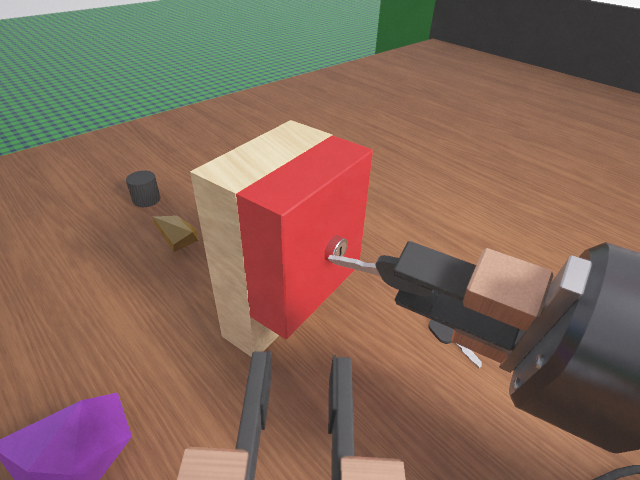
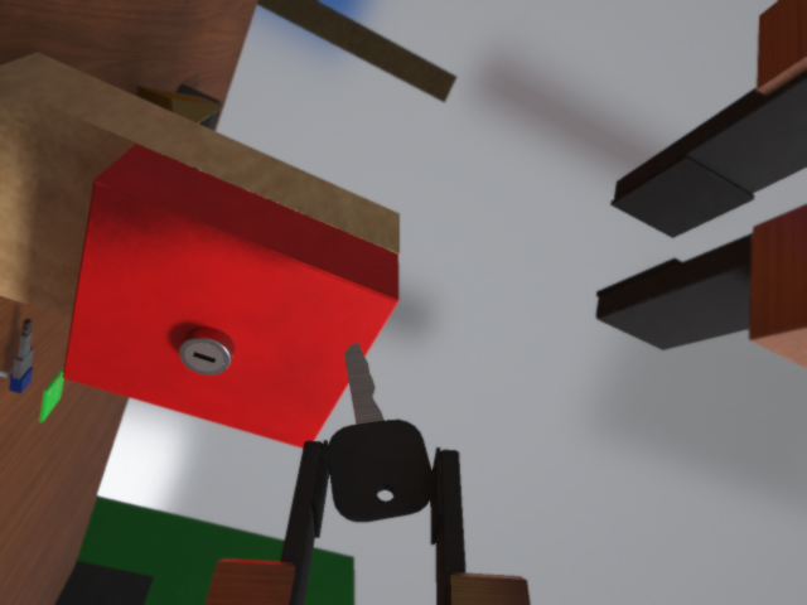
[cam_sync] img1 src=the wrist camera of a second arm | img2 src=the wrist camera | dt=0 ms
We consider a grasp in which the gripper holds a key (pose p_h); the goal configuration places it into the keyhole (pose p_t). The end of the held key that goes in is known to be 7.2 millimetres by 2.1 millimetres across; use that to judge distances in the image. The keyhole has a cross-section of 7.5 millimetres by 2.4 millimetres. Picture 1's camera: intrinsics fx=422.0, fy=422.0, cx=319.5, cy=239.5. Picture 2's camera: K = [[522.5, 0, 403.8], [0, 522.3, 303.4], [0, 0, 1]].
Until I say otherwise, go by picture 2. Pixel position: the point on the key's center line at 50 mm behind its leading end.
(389, 514)
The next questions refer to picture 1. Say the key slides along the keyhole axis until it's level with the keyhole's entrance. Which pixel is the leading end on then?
(294, 240)
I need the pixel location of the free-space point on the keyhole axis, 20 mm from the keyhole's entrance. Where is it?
(367, 265)
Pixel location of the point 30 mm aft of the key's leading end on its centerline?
(386, 271)
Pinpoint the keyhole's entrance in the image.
(340, 251)
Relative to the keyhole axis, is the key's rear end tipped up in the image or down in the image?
Up
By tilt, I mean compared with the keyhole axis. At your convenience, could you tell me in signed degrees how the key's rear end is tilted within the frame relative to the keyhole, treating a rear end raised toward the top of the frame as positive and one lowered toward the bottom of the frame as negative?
+11°
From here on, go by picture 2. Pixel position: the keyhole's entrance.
(204, 357)
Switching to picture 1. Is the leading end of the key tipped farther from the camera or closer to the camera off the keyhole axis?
Farther
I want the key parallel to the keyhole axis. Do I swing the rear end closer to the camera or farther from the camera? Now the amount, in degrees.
Farther, 9°
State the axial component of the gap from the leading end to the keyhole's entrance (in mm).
21.3 mm
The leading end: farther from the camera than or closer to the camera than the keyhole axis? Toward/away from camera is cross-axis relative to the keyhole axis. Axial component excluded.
Closer
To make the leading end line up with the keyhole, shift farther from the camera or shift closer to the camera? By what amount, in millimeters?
Farther, 58.9 mm
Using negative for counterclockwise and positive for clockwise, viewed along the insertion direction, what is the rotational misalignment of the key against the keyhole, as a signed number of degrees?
-23°
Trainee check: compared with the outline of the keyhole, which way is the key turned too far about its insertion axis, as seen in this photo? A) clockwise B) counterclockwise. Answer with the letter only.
B
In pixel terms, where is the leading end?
(329, 257)
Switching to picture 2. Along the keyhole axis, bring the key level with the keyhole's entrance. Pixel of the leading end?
(359, 302)
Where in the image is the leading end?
(355, 346)
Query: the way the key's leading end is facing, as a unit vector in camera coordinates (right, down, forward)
[-0.21, -0.68, 0.70]
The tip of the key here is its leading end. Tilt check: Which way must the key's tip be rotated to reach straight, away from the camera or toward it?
The tip must be rotated 4° away from the camera.
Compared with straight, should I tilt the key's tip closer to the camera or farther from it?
Farther from the camera.
